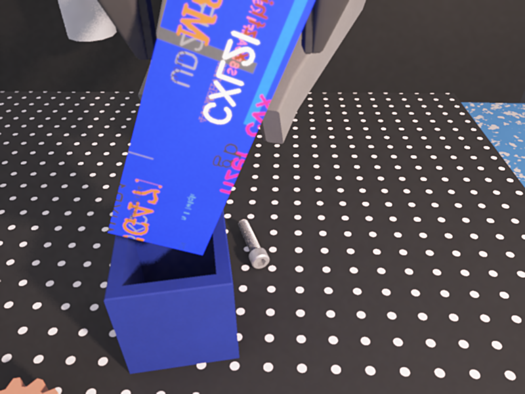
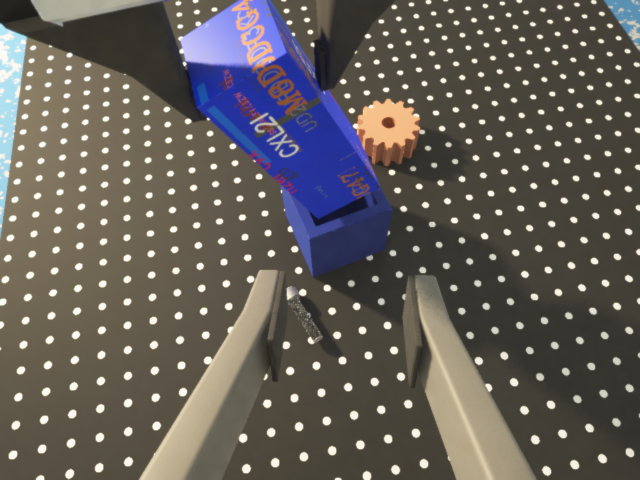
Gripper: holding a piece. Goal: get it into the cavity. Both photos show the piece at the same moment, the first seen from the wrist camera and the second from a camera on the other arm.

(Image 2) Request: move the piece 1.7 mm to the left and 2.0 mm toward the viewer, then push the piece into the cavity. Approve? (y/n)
No. That move goes the wrong way. Tilt the piece's upper end 22° to the right and 7° away from the viewer, pivoting on its tip. Turn it 5° anticlockwise, as seen from its upper end. Move the piece 1.7 mm to the left and 2.0 mm away from the viewer. Then guide it straight in.
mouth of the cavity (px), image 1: (170, 247)
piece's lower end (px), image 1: (162, 214)
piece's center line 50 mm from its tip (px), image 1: (212, 68)
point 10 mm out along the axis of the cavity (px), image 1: (165, 224)
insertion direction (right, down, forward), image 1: [0.02, 0.80, 0.60]
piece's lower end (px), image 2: (338, 176)
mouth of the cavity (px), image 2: (334, 189)
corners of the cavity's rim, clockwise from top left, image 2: (291, 174), (350, 154), (378, 203), (315, 226)
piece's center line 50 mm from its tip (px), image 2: (279, 105)
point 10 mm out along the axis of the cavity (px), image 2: (334, 175)
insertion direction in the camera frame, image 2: [0.02, 0.47, 0.88]
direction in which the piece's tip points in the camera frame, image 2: [0.39, 0.33, 0.86]
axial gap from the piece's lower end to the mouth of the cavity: 12.3 mm
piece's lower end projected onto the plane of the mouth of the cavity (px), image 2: (338, 192)
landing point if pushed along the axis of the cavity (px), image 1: (168, 243)
